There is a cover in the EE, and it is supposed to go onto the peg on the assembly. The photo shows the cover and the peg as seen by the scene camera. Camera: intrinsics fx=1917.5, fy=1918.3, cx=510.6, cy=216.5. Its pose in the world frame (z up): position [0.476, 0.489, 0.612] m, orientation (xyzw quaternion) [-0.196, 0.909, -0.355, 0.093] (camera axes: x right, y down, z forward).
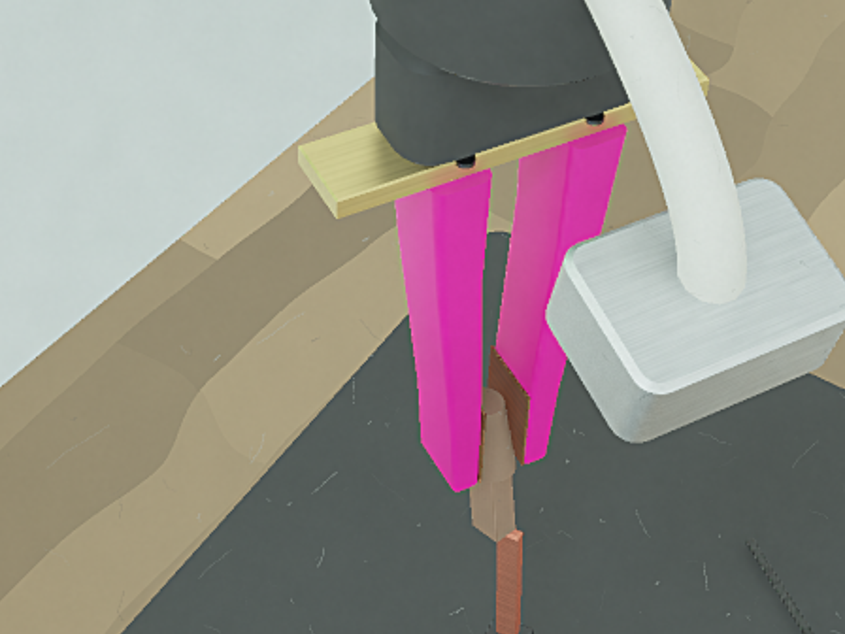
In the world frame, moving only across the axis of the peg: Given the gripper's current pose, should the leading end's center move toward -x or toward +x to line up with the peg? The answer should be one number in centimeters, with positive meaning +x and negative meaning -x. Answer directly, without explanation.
-0.43
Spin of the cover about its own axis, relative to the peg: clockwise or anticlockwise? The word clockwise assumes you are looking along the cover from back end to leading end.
Clockwise
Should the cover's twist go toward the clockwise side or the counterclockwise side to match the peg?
counterclockwise
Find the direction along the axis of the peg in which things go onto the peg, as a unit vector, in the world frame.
[0.00, 0.11, -0.99]
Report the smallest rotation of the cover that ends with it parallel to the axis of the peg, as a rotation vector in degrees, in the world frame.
[-2, -6, -1]
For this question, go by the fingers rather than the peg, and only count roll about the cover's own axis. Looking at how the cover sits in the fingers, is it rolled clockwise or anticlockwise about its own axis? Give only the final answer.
Anticlockwise
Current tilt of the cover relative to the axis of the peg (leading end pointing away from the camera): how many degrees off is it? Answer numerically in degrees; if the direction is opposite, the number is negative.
-5
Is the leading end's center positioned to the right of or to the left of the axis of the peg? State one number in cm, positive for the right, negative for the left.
-0.46
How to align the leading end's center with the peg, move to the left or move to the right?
Right
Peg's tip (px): (510, 530)
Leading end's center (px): (494, 527)
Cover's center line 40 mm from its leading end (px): (485, 422)
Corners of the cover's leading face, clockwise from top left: (471, 525), (491, 510), (516, 529), (496, 543)
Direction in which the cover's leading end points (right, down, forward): [0.05, 0.80, 0.59]
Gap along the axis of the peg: 0.12 cm
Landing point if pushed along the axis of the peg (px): (494, 529)
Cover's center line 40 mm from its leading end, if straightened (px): (495, 431)
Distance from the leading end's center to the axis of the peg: 0.46 cm
